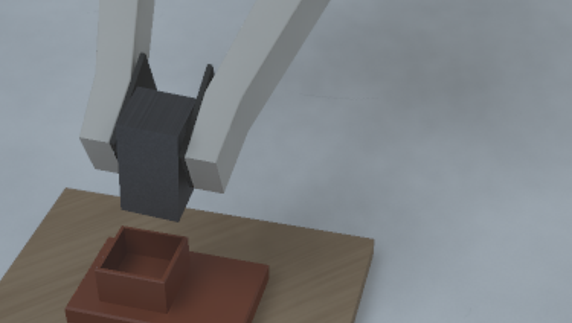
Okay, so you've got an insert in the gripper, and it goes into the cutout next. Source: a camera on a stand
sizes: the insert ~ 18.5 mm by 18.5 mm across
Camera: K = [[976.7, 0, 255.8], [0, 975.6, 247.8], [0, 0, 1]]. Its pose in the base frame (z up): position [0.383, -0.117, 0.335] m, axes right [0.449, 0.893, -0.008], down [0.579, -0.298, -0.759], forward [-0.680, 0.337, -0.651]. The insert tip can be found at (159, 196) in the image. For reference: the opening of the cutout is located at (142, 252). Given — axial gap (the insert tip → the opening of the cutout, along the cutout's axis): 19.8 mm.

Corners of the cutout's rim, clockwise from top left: (123, 227), (182, 238), (161, 279), (100, 267)
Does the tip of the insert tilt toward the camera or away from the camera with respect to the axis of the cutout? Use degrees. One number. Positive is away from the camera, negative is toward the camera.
6
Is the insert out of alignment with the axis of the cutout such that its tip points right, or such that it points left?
Left
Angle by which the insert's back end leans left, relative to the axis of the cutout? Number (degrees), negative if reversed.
-3
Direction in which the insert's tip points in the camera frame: [-0.05, 0.70, 0.72]
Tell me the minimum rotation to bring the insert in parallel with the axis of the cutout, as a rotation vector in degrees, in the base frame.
[1, -6, 0]
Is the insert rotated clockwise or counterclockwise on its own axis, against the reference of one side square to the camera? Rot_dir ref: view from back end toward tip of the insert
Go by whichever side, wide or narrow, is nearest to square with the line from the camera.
Clockwise
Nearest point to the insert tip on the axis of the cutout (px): (136, 204)
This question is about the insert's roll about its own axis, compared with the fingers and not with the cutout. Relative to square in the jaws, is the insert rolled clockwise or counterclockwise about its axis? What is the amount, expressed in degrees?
0°
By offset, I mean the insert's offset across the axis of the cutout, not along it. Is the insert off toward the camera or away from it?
away
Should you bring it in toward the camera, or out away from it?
In toward the camera
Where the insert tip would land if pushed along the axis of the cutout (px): (163, 244)
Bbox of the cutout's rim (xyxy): [100, 227, 182, 279]
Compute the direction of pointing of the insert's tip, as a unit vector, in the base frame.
[-0.11, -0.01, -0.99]
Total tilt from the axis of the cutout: 6°
